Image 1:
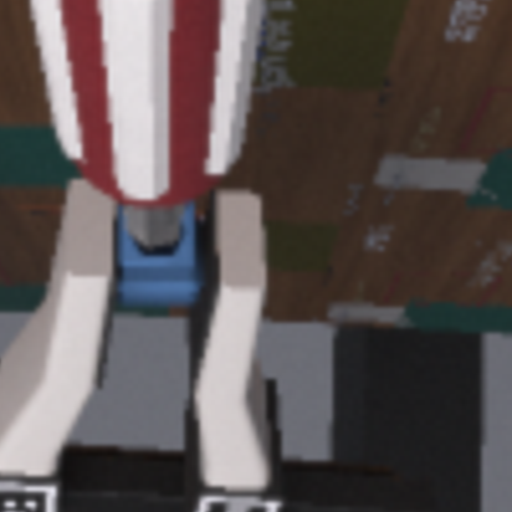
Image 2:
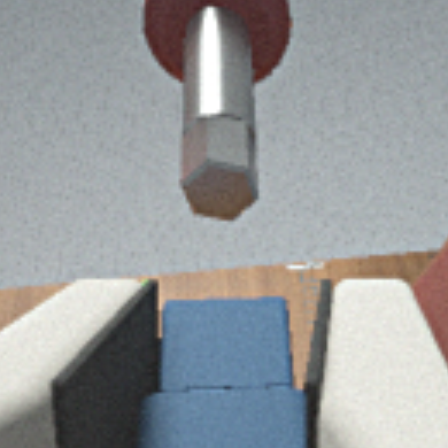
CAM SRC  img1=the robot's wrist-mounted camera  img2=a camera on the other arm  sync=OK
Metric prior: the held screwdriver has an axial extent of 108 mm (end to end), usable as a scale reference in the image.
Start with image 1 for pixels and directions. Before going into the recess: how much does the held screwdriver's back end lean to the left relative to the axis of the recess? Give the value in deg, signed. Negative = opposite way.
0
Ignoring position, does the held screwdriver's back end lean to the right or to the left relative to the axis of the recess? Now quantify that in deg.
0°
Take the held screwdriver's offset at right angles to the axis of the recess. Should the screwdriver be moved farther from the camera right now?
Yes
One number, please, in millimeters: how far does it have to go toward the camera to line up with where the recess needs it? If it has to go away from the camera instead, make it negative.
-3.7 mm
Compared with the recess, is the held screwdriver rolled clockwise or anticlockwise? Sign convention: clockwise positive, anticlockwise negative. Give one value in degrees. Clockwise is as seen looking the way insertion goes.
-15
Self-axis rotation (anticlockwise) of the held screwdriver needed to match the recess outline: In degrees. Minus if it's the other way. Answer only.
-15
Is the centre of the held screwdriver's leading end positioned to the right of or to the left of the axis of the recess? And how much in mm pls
Left, 0.5 mm
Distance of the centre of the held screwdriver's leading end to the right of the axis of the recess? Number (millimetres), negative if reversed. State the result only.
-0.5
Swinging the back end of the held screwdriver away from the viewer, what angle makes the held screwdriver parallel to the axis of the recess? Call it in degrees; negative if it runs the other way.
0
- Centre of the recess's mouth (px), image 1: (157, 232)
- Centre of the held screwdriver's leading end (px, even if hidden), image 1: (154, 221)
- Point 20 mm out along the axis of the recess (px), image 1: (158, 195)
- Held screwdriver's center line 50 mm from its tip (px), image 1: (153, 100)
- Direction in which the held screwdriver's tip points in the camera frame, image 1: [0.01, 0.03, 1.00]
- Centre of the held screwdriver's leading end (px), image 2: (220, 194)
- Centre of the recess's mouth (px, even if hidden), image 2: (227, 334)
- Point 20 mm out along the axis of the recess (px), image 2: (226, 214)
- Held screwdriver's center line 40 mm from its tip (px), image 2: (217, 30)
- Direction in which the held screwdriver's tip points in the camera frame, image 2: [0.12, 0.69, -0.72]
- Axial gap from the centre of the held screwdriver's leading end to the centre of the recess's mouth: 18.9 mm
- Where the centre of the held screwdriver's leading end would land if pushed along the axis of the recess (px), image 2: (220, 308)
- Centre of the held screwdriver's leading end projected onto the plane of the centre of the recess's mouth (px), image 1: (154, 254)
